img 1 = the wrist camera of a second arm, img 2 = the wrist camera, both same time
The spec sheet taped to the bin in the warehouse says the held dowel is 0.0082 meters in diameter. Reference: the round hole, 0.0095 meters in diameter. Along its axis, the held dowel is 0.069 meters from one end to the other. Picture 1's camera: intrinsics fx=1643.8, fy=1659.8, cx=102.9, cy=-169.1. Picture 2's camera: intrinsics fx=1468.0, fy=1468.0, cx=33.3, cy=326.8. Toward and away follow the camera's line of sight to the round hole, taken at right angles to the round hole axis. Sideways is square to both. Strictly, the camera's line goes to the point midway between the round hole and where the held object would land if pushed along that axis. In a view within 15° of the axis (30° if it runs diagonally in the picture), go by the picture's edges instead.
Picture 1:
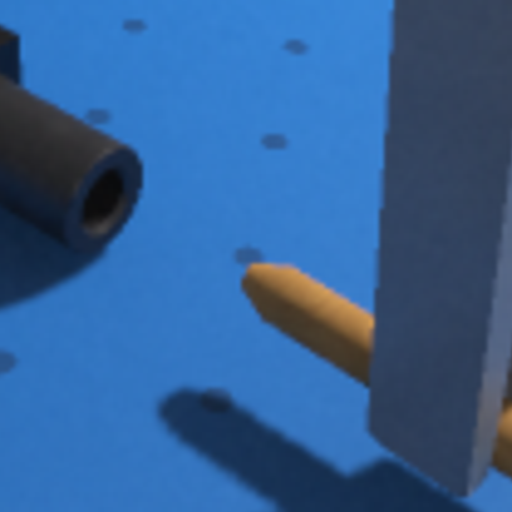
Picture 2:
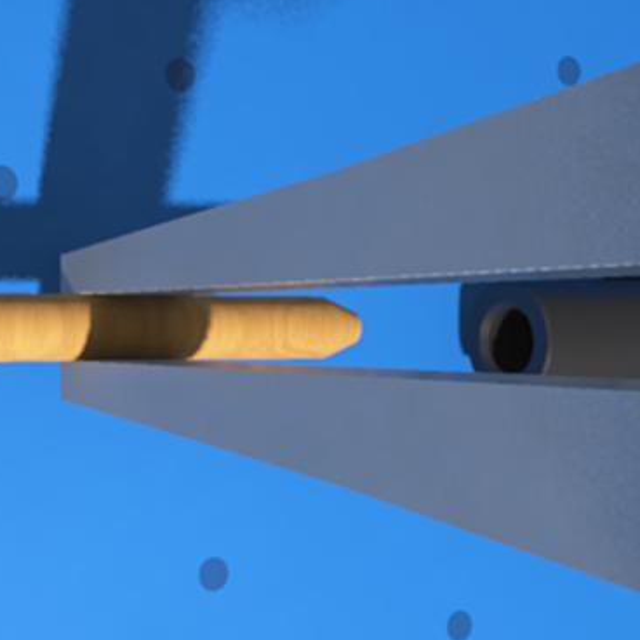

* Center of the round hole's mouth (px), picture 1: (106, 201)
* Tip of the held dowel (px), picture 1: (250, 276)
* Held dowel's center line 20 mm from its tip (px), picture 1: (370, 351)
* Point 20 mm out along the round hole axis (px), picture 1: (208, 261)
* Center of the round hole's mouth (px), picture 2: (506, 341)
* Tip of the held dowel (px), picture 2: (352, 327)
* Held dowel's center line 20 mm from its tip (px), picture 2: (219, 327)
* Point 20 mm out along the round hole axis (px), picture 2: (391, 344)
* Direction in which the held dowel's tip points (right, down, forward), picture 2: [0.93, 0.00, 0.38]
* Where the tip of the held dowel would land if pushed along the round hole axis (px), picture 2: (525, 323)
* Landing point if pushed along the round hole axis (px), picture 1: (95, 186)
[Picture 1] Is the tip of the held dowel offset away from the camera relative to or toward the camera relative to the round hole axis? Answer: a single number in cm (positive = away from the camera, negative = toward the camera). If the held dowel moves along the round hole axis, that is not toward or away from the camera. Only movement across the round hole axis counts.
-0.46
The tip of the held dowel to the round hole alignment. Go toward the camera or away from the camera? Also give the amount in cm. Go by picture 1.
0.46 cm away
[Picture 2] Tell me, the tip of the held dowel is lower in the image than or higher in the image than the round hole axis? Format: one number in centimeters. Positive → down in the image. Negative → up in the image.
-0.24
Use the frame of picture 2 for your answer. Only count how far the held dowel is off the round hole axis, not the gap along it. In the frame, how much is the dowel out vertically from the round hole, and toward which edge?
2.4 mm, toward the top edge
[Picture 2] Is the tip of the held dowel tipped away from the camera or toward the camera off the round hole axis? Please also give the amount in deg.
1° toward
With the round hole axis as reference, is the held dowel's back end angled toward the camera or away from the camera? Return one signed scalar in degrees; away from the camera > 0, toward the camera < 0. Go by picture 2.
1
